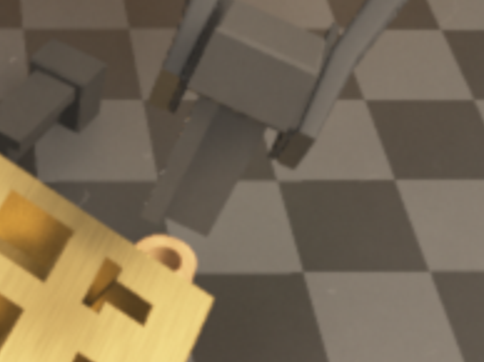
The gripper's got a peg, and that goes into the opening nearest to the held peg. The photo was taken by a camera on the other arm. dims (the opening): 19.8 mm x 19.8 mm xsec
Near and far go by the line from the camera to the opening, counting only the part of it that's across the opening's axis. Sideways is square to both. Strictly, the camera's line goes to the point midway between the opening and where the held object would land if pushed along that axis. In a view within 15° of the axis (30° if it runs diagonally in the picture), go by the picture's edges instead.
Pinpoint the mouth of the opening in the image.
(121, 297)
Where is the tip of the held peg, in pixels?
(178, 216)
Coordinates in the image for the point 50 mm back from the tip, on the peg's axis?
(262, 55)
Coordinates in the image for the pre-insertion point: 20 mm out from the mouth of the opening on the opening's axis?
(153, 264)
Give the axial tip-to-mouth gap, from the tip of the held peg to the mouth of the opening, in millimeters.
30.8 mm
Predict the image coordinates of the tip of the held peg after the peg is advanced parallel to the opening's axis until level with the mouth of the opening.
(127, 269)
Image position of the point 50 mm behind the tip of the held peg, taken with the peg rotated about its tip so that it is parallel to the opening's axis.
(282, 106)
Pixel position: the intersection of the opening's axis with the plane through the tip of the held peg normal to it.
(172, 245)
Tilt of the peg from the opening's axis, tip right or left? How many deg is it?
right, 14.5°
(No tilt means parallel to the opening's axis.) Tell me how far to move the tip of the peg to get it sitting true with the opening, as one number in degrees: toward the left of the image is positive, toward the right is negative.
14.5°
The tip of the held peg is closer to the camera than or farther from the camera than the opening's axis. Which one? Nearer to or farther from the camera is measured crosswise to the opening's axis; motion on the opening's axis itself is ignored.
farther
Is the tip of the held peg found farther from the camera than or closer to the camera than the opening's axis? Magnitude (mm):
farther, 9.5 mm
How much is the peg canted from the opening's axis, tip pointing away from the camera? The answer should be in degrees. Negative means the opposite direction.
-16.4
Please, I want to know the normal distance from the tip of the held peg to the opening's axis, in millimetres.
10.5 mm
